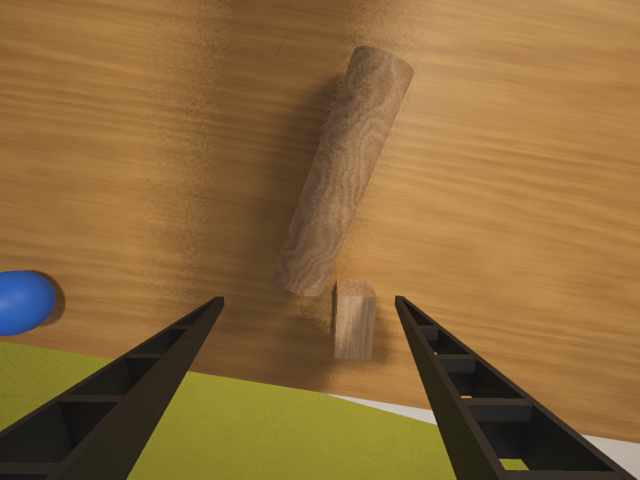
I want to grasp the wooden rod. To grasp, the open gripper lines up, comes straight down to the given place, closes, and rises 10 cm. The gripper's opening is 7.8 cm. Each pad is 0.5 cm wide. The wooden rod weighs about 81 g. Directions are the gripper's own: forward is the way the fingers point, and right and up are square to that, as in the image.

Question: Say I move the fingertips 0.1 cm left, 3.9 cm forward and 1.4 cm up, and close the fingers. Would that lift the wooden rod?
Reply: No.
